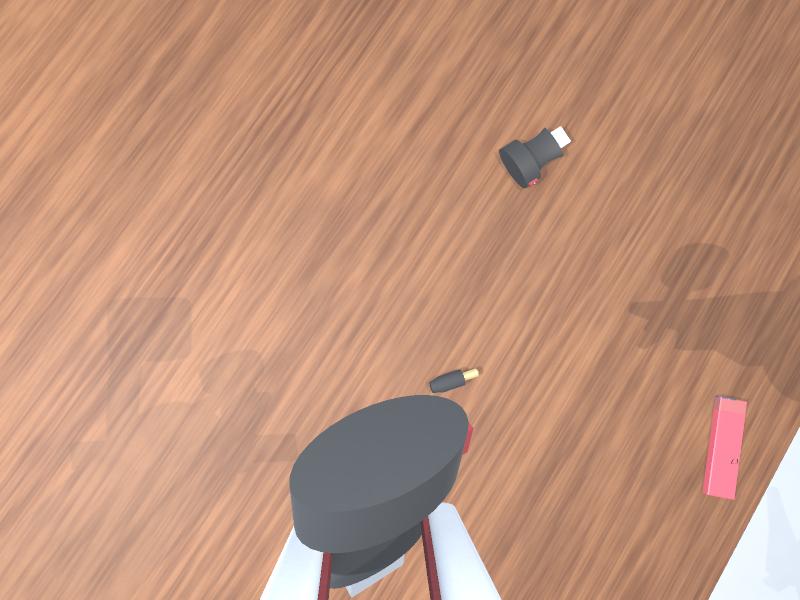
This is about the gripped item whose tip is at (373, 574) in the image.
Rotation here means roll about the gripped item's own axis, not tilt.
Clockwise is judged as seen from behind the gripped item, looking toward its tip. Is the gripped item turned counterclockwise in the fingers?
yes
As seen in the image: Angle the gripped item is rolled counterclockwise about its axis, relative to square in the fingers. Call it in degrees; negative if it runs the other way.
+30.5
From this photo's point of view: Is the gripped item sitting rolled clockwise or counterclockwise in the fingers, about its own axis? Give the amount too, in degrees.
counterclockwise, 30.5°
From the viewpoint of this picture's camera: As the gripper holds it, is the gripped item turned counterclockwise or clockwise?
counterclockwise
